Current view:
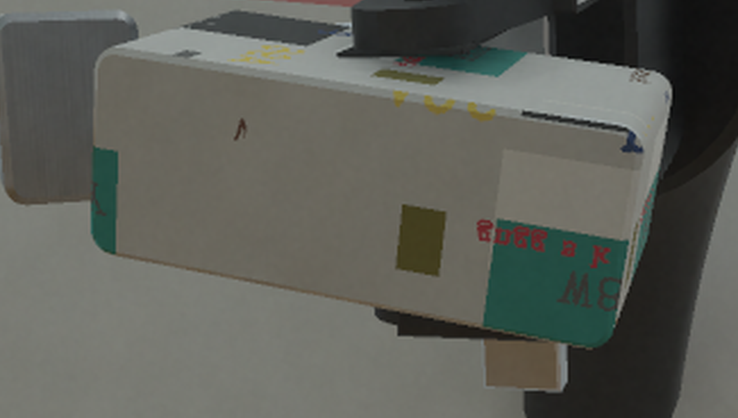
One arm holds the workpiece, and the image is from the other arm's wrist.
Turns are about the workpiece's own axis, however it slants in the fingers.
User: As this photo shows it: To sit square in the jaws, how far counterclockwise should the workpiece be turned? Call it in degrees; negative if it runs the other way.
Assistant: +10
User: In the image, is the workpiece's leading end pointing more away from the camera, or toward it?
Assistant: toward
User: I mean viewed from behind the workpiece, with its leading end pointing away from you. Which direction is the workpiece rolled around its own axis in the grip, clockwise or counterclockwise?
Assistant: counterclockwise
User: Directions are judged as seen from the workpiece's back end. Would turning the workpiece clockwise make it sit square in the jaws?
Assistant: yes
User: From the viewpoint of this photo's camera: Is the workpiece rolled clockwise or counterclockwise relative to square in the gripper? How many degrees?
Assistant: 10° clockwise
